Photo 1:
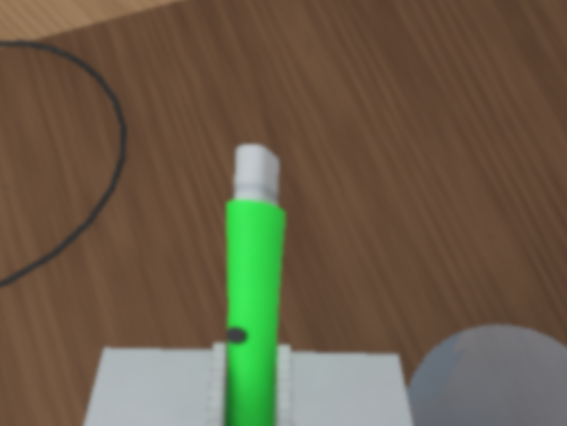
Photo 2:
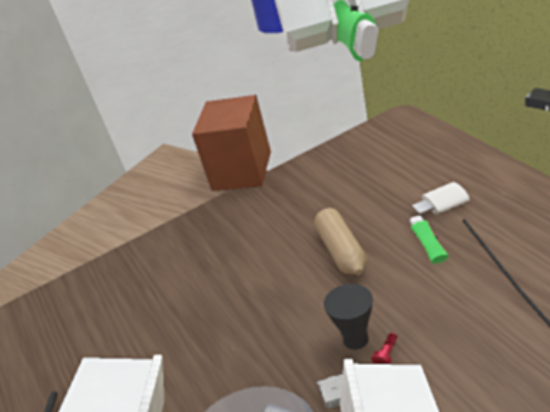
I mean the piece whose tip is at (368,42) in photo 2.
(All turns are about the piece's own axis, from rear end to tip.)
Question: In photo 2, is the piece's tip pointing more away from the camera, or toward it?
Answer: toward
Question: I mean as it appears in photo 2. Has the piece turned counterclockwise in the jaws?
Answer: no
